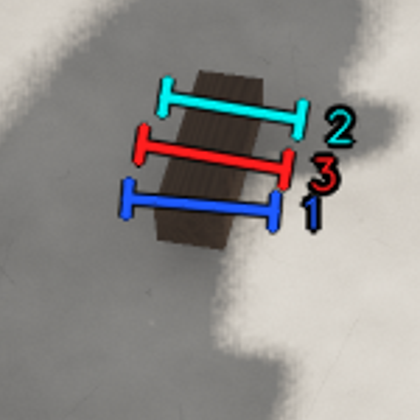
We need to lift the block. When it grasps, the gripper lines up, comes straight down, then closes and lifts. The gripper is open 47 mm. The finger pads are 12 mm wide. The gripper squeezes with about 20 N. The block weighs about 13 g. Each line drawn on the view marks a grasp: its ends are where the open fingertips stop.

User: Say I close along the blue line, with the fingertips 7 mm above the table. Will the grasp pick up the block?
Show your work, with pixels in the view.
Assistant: Open fingertips: (127, 198) and (274, 211)
Way in: clear.
The fingers overlap it by 9 mm from their tips.
Width at the pads: 22 mm
Once gripped, the pads press on it head-on.
Weight: about 13 g
Center of mass: (211, 157), 19 mm horizontally from the middle of where it's gripped
The pads can hold that.
Answer: Yes
